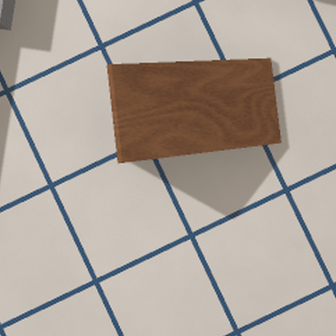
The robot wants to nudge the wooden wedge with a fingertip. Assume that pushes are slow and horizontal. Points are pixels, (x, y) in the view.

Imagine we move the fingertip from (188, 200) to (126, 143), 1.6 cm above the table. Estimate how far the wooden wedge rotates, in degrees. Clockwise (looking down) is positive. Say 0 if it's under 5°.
26
